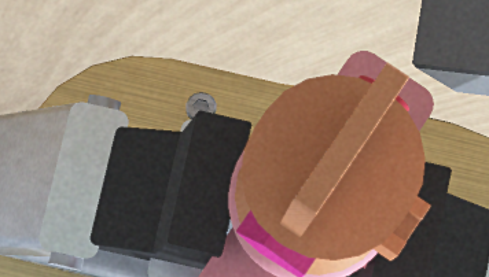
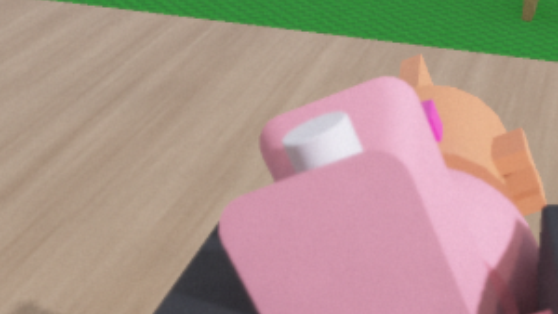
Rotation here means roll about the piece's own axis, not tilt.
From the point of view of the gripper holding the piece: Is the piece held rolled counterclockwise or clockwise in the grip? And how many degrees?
Counterclockwise, 21.5 degrees
